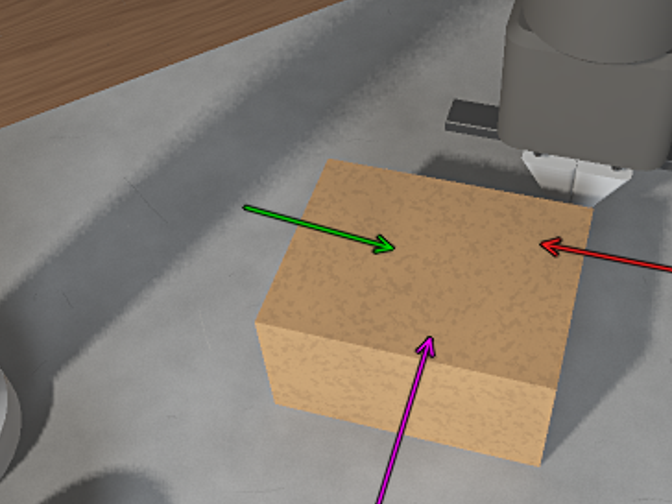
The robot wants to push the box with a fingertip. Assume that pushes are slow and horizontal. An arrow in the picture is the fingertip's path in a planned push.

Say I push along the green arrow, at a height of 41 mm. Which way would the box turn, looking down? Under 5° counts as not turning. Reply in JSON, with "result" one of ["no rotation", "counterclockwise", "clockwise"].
{"result": "clockwise"}

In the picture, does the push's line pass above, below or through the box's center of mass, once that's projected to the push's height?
Above it

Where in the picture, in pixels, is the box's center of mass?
(430, 308)

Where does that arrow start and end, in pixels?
From (245, 207) to (391, 248)
